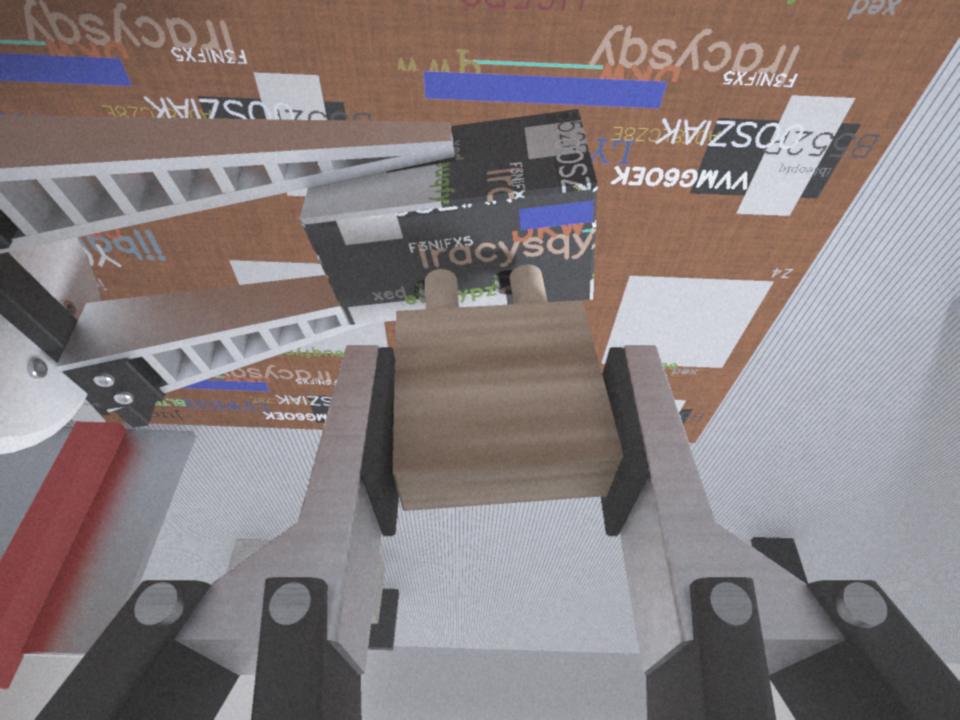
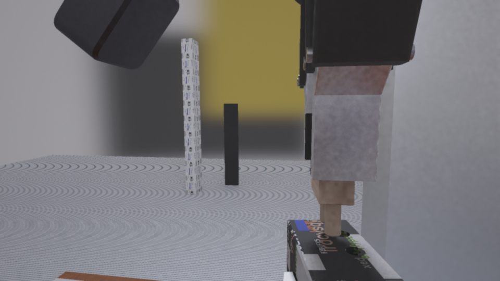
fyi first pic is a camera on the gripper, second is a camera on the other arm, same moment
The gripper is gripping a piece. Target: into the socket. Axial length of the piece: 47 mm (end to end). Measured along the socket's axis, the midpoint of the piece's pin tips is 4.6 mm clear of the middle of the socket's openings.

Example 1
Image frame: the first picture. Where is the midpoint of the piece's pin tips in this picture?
[483, 276]

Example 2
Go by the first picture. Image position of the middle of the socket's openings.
[469, 286]

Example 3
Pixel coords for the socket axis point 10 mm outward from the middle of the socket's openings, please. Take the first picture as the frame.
[469, 320]

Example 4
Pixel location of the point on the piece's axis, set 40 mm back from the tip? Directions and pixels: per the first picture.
[503, 448]

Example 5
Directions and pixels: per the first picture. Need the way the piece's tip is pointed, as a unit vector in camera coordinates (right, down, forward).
[-0.08, -0.78, 0.62]

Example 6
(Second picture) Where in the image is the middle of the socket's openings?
[347, 241]

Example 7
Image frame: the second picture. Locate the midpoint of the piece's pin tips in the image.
[329, 227]

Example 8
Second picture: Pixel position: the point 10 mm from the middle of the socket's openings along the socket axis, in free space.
[348, 218]

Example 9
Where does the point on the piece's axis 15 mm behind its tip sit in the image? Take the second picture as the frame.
[329, 193]

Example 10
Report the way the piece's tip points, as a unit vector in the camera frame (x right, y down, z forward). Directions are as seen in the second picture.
[-0.01, 1.00, 0.02]

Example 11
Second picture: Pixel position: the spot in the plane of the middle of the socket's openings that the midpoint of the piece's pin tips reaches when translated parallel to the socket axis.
[329, 238]

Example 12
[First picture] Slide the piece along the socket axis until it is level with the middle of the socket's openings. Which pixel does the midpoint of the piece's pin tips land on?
[482, 261]

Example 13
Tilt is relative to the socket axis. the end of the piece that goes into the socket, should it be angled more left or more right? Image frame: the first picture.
right

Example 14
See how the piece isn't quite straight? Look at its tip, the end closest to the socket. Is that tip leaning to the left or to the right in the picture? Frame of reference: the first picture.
Left

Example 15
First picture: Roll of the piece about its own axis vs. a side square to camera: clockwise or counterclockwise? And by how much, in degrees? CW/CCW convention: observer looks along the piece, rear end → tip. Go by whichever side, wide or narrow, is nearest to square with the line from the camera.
clockwise, 5.2°

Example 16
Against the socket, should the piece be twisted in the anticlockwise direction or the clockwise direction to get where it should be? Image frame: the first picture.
anticlockwise

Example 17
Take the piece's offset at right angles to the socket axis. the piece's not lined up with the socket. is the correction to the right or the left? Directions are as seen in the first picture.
to the left

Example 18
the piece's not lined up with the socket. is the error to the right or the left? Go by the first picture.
to the right

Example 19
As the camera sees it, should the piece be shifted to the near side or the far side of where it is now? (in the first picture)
the far side

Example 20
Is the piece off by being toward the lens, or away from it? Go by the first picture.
Toward the lens, 7.2 mm.
